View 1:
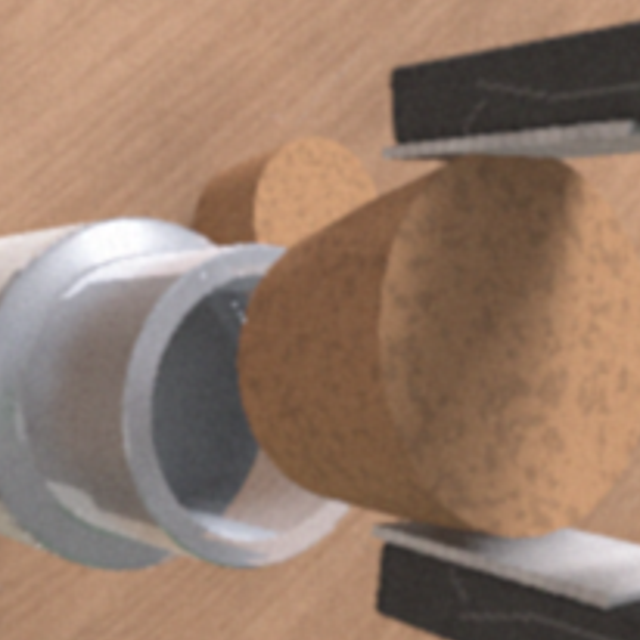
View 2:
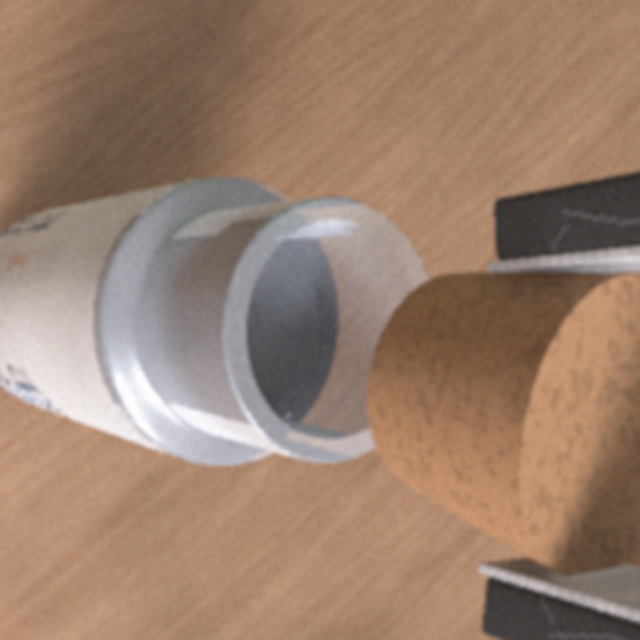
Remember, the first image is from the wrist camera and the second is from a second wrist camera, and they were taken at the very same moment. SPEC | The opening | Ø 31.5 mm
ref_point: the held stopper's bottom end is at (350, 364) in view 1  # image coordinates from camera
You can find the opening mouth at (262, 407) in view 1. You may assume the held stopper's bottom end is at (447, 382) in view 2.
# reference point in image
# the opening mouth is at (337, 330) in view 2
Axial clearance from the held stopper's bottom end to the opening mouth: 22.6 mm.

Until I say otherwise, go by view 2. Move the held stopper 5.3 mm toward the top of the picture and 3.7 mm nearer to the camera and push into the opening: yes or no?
No. Tilt the held stopper's rear end 4.8 deg toward the top of the picture and 3.7 deg nearer to the camera, pivoting on its leading end. Then make that move, and guide it straight in.
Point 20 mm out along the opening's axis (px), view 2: (418, 336)
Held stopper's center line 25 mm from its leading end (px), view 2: (586, 421)
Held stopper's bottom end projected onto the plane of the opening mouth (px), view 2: (353, 369)
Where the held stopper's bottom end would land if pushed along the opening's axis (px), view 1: (241, 360)
